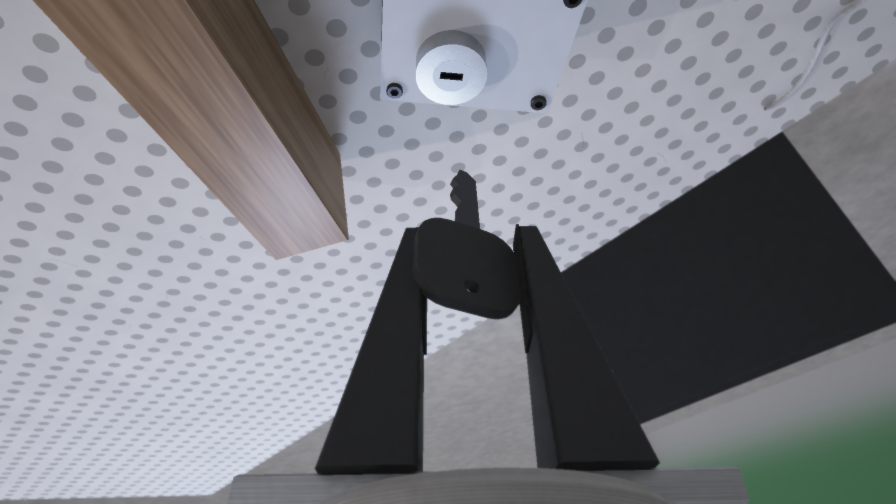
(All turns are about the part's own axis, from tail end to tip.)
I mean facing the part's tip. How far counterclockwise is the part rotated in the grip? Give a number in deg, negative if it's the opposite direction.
23
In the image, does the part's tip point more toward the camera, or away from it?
away
